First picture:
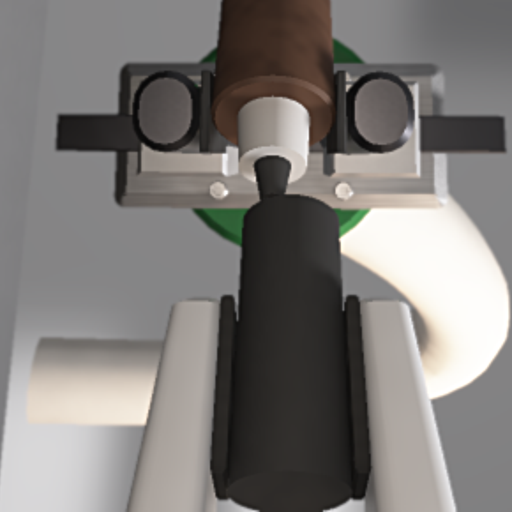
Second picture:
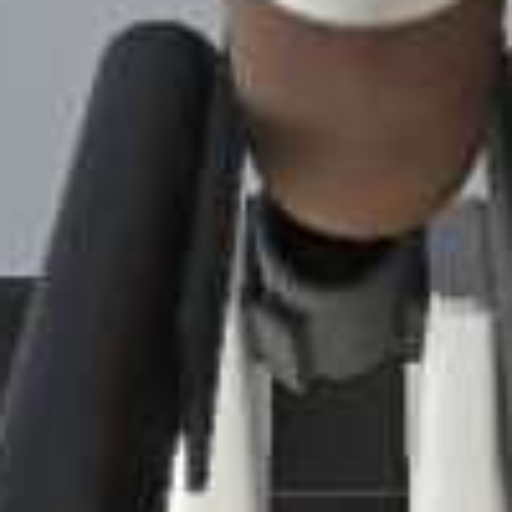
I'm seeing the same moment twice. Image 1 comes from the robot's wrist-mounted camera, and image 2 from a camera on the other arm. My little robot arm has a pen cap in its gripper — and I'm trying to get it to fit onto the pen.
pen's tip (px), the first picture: (271, 200)
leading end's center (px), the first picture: (291, 221)
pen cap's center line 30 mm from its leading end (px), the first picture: (289, 471)
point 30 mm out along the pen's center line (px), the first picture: (266, 450)
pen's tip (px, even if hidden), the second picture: (364, 177)
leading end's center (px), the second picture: (332, 212)
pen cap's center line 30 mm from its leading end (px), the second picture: (338, 300)
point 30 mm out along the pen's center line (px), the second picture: (364, 289)
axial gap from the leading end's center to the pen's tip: 2 mm
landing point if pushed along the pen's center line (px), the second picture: (332, 204)
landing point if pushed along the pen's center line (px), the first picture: (291, 209)
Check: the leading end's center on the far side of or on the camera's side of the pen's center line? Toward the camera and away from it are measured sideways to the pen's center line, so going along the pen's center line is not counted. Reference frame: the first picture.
far side
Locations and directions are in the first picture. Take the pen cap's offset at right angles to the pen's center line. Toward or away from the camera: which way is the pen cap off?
Away from the camera
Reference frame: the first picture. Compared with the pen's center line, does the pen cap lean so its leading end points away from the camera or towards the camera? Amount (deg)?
away, 3°
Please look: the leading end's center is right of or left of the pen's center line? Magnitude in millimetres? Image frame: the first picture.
right, 3 mm
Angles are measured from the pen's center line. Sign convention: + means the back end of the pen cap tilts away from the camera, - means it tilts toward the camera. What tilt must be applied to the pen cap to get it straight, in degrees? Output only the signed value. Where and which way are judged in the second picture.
-3
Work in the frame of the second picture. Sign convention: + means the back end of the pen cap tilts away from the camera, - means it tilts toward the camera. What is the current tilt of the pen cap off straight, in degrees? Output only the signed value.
+3
